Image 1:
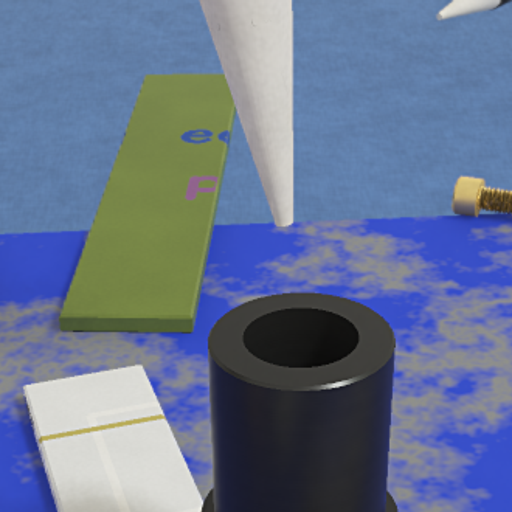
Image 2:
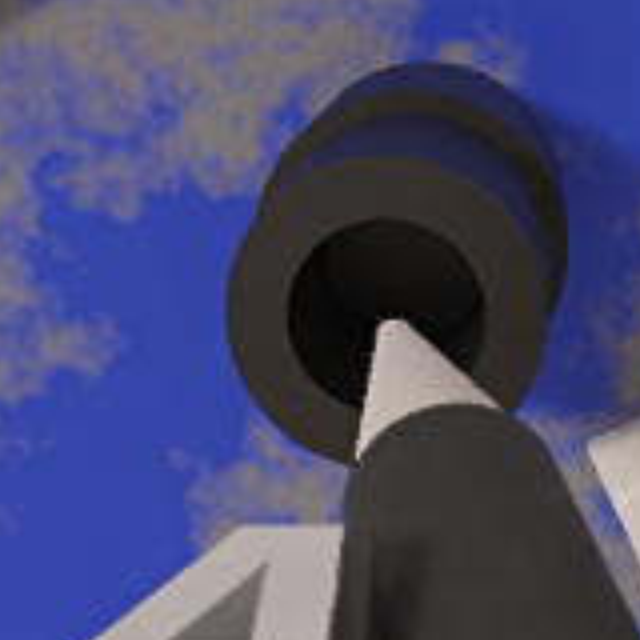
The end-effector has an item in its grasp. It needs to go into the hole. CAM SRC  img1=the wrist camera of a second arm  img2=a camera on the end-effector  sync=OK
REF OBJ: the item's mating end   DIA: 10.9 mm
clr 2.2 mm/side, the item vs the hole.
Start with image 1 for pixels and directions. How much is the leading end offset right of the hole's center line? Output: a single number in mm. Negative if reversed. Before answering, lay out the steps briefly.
Leading end at (284, 223), hole at (300, 336)
Gap along the axis ≈ 17.6 mm
Pushed straight in, it lands at (284, 346)
Its miss has a component of 16.3 px left
Scale that way ≈ 7.69 px/mm
Offset = 16.3 / 7.69 = 2.1 mm
Answer: -2.1
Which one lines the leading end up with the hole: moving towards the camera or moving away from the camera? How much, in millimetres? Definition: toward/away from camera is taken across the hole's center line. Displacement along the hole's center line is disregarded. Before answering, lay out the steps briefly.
Image 1: leading end at (284, 223), hole at (300, 336)
Image 2: leading end at (394, 335), hole at (386, 317)
Let g be the gap along the axis, d the offset away from image 1's camera, and s the offset to the right in image 1
s ≈ -2.1 mm
In image 1 it looks 13.9 mm out along the axis: 0.86 g + 0.52 d = 13.9
In image 2 it looks 0.9 mm out along the axis: 0.22 g + 0.88 d + 0.43 s = 0.9
Solving: g = 17.6 mm, d = -2.3 mm
Answer: away, 2.3 mm
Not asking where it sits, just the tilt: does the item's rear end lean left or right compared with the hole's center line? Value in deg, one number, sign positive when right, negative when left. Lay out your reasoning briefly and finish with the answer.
Leading end at (284, 223)
20 mm back along its center line: (257, 59)
If it were straight, that would be at (284, 62)
The difference has a component of 28.1 px left
At about 8.79 px/mm, that's 28.1 / 8.79 = 3.2 mm
Its rear end leans asin(3.2 / 20) = 9° that way, so its leading end points right
Answer: -9
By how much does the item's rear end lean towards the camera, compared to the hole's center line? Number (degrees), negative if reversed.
-6
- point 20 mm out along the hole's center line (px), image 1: (302, 196)
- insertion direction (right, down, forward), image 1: [0.06, 0.80, 0.59]
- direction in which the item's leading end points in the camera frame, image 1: [0.21, 0.85, 0.48]
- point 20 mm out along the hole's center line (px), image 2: (364, 381)
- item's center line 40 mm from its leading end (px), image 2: (481, 587)
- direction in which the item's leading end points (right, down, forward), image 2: [-0.17, -0.35, 0.92]
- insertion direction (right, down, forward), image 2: [0.00, -0.27, 0.96]
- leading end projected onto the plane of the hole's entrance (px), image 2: (410, 284)
